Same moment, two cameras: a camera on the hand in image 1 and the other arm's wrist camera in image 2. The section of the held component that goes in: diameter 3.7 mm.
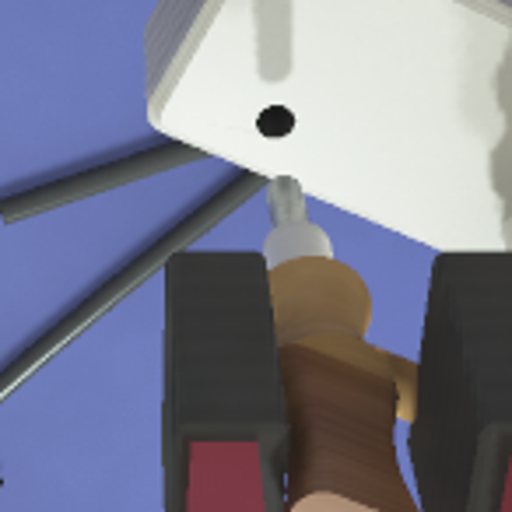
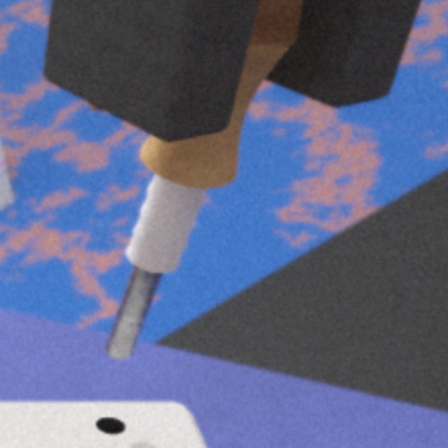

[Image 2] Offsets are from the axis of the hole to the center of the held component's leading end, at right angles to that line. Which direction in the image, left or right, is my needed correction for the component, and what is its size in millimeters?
Right, 1.0 mm

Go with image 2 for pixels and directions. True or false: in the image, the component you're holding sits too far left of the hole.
True

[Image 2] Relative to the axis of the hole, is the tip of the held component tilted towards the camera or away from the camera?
away

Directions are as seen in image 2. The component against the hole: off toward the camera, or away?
away

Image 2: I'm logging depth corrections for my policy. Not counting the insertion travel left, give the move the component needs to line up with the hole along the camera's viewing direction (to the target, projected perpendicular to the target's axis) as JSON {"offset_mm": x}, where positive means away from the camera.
{"offset_mm": -1.1}

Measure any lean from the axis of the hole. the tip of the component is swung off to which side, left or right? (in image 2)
left

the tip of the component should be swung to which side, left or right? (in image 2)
right
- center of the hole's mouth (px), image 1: (275, 122)
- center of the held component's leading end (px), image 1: (283, 191)
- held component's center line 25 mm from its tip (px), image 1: (307, 301)
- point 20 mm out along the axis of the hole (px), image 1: (292, 227)
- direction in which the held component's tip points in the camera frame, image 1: [0.03, -0.46, 0.89]
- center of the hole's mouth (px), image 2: (110, 425)
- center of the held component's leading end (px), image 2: (118, 350)
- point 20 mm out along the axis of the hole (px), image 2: (137, 295)
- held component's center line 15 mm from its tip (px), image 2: (153, 254)
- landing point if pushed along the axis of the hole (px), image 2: (104, 419)
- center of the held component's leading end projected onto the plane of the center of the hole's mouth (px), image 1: (274, 134)
